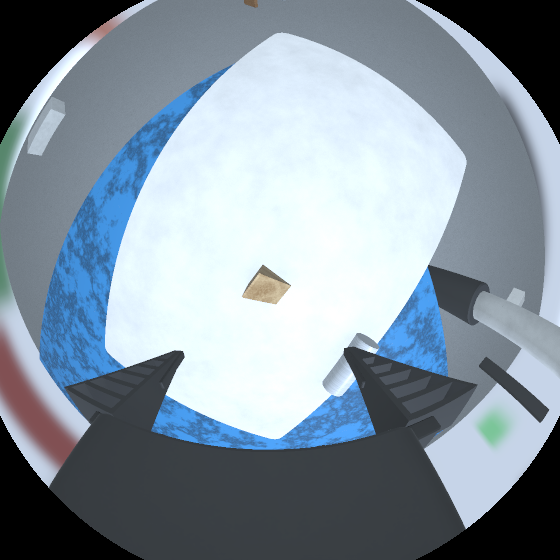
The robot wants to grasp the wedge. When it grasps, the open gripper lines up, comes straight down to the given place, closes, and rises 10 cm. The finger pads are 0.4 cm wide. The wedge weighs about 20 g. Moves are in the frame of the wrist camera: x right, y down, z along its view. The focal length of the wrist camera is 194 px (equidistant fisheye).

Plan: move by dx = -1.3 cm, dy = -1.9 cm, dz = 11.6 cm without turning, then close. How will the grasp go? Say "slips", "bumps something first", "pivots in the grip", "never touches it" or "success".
slips

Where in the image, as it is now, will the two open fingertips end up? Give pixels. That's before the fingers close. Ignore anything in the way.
[221, 298] and [298, 296]
